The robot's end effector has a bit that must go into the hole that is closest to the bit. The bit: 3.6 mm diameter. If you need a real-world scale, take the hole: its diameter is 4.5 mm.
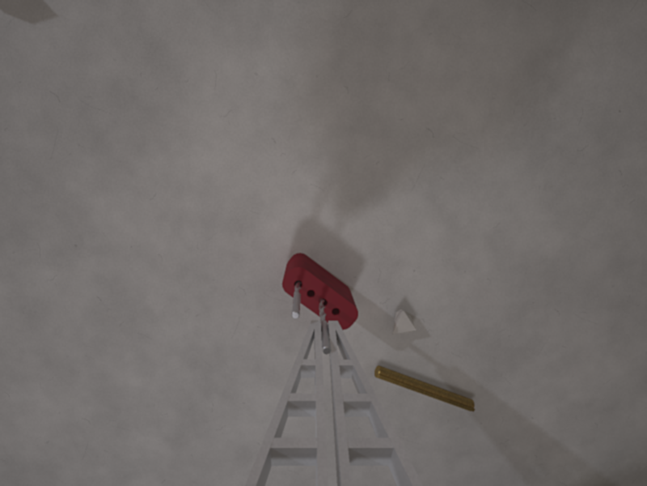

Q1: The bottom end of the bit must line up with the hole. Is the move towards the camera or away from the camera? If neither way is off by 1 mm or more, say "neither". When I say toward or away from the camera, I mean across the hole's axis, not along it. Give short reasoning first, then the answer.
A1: Leading end at [321, 299], hole at [323, 302]
Gap along the axis ≈ 0.2 mm
Pushed straight in, it lands at [321, 299]
Its miss has a component of 3.4 px towards the camera
Scale that way ≈ 1.6 px/mm
Offset = 3.4 / 1.6 = 2.1 mm
Answer: away
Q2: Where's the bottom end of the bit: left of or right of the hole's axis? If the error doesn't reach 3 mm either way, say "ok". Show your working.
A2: Leading end at [321, 299], hole at [323, 302]
Gap along the axis ≈ 0.2 mm
Pushed straight in, it lands at [321, 299]
Its miss has a component of 1.8 px left
Scale that way ≈ 1.71 px/mm
Offset = 1.8 / 1.71 = 1.1 mm
Answer: ok
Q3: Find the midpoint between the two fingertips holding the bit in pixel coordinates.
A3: [324, 324]
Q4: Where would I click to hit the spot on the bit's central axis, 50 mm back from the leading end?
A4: [326, 345]
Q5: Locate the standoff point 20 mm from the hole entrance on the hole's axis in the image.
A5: [325, 318]
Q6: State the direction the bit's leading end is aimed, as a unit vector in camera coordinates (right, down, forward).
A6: [-0.03, -0.23, 0.97]
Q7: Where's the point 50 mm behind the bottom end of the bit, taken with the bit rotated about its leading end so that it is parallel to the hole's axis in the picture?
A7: [326, 345]
